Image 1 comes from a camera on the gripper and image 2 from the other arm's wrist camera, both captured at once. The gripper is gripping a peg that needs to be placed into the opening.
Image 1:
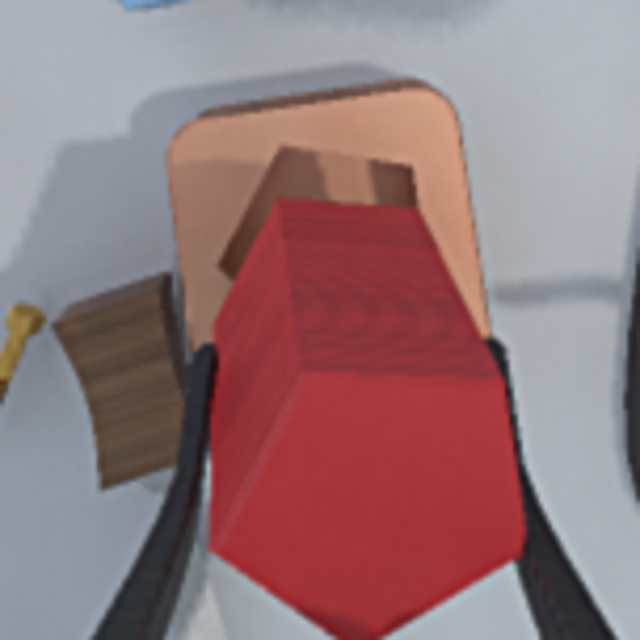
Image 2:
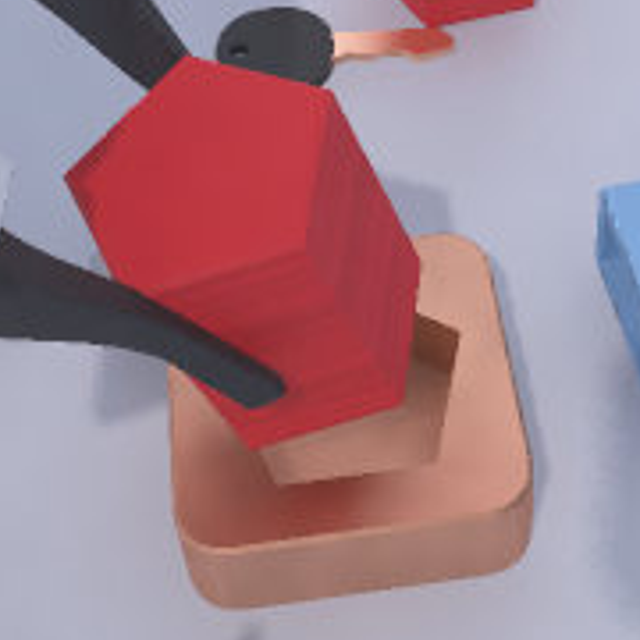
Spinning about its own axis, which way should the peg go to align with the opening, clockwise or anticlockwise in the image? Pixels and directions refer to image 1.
It should go clockwise.

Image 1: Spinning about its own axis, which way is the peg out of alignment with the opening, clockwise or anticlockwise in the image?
It's out anticlockwise.

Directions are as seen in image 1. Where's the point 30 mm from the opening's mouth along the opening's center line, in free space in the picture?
(329, 297)

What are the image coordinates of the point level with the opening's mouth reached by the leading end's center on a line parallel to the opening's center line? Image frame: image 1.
(334, 269)

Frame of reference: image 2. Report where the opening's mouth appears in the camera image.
(344, 381)

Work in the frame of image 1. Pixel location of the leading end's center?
(333, 291)

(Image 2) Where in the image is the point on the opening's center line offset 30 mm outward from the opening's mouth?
(331, 266)

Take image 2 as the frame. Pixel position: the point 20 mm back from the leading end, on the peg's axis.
(269, 272)

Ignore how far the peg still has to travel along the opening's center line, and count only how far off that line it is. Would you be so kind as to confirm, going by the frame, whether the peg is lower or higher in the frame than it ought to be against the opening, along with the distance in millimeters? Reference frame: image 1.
Lower, 4.0 mm

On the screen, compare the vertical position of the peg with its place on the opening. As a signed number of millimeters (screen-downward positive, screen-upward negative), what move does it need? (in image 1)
-4.0 mm

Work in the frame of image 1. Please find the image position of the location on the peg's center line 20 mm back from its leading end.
(350, 363)

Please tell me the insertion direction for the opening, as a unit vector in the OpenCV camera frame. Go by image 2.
[0.05, 0.69, 0.72]

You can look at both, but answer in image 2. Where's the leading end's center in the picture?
(312, 335)

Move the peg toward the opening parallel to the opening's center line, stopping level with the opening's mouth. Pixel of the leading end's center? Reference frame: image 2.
(319, 384)

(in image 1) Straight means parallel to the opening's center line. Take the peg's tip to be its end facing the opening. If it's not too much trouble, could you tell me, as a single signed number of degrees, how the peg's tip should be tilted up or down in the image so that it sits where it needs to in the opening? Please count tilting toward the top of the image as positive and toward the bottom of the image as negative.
-13°

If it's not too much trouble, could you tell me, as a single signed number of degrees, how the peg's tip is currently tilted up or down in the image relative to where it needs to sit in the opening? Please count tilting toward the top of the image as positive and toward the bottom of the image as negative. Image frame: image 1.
+13°

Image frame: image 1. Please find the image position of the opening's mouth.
(331, 247)

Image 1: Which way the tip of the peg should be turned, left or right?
It should be turned to the right.
